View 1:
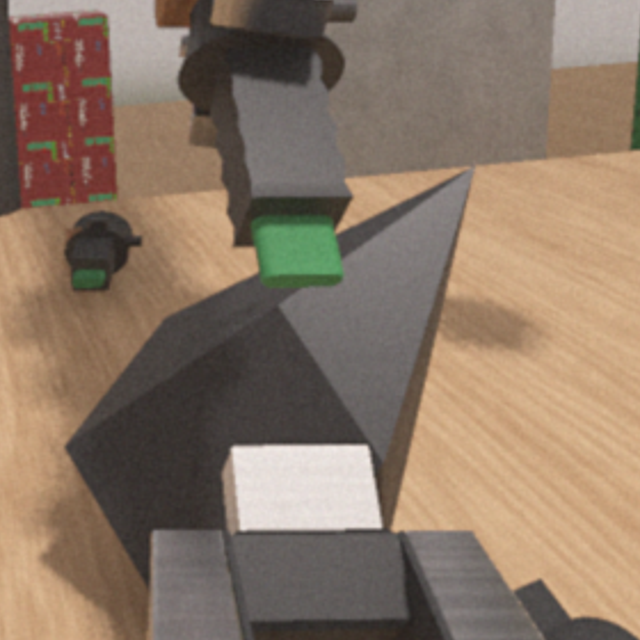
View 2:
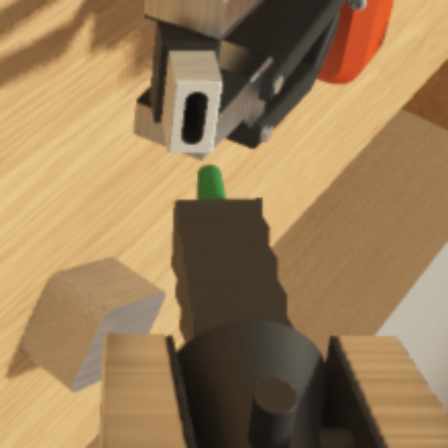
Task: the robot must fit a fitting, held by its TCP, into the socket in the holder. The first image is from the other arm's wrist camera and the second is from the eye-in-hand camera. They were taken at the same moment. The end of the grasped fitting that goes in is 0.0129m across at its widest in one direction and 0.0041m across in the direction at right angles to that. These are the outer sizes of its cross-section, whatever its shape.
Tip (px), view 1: (303, 281)
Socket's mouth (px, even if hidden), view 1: (293, 457)
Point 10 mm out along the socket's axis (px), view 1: (284, 389)
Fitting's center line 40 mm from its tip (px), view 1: (261, 78)
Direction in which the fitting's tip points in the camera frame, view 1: [0.06, 0.85, -0.53]
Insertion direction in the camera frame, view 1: [0.01, 0.85, -0.52]
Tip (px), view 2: (207, 190)
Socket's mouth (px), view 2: (194, 118)
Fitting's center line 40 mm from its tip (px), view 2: (242, 381)
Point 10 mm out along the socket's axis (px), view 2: (201, 149)
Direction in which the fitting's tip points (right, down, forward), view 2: [0.03, -0.60, 0.80]
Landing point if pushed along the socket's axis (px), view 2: (187, 96)
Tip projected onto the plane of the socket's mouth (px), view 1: (330, 462)
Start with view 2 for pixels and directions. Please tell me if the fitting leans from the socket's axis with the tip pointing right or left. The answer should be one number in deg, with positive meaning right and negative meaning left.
1
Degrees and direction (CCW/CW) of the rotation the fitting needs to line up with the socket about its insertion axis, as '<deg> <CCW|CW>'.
4 CW
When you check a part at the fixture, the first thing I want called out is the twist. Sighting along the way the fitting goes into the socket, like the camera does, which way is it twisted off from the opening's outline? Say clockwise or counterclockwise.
counterclockwise
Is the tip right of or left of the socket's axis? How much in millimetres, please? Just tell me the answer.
0 mm
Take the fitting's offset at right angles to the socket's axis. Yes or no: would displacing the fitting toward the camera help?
No
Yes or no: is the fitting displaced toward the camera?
Yes
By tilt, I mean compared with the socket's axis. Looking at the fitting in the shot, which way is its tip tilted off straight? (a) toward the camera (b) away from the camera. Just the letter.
a
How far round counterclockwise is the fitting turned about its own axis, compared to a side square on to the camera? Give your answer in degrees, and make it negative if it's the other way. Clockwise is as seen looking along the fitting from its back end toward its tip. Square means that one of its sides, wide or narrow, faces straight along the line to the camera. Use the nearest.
-10
